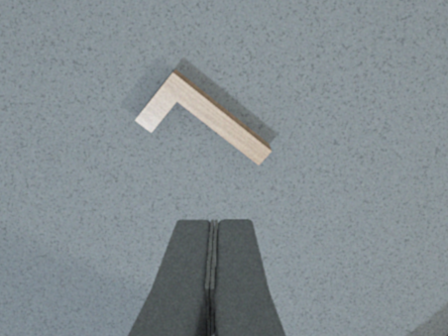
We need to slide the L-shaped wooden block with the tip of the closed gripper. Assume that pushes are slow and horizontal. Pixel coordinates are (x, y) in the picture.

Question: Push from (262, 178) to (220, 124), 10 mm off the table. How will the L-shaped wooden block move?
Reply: It slides, and turns counterclockwise by about 20° (seen from above).
